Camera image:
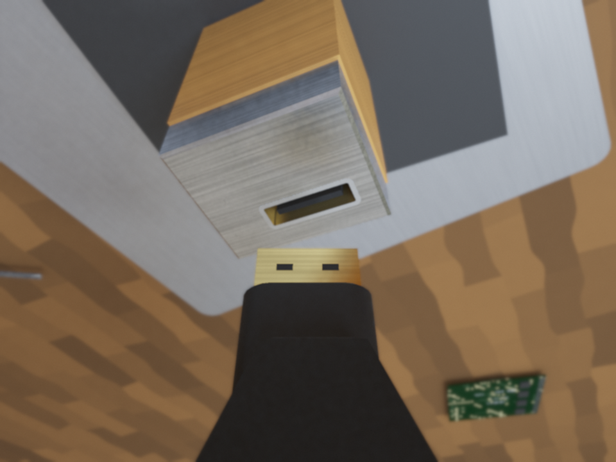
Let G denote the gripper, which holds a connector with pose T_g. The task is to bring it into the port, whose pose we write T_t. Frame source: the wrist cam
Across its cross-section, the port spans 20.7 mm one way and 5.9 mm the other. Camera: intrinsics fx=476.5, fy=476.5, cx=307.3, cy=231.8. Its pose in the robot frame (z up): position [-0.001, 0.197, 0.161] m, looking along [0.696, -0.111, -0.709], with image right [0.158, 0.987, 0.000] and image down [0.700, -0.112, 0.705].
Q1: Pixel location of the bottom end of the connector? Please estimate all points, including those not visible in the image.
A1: (307, 256)

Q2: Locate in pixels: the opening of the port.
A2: (309, 205)

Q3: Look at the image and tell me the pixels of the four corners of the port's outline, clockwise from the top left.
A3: (263, 209), (347, 182), (356, 200), (274, 226)

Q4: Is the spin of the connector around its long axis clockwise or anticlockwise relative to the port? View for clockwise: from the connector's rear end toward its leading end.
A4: clockwise

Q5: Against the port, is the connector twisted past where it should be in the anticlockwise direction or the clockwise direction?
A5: clockwise

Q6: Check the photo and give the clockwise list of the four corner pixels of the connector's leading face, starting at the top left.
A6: (257, 247), (357, 247), (355, 264), (259, 264)

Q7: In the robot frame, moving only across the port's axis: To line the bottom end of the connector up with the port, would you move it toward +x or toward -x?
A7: +x

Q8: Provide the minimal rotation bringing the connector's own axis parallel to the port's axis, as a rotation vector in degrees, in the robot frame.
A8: [0, 0, 0]

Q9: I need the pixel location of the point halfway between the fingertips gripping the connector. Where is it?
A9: (313, 369)

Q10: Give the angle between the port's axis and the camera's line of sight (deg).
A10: 42 degrees

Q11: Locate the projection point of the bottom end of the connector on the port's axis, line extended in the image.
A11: (309, 258)

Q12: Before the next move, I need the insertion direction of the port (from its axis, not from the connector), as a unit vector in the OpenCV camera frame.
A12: [0.00, -0.70, 0.71]

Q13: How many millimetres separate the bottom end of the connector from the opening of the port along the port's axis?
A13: 16.5 mm

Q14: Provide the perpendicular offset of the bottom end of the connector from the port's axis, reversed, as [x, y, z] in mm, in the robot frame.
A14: [0.8, 0.3, 0.0]

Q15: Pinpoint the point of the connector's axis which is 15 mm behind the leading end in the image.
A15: (307, 317)

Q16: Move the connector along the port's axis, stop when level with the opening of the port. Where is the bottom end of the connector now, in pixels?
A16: (307, 202)

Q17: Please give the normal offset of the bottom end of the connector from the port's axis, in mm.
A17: 0.9 mm

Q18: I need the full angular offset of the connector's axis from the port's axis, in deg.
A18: 0 degrees
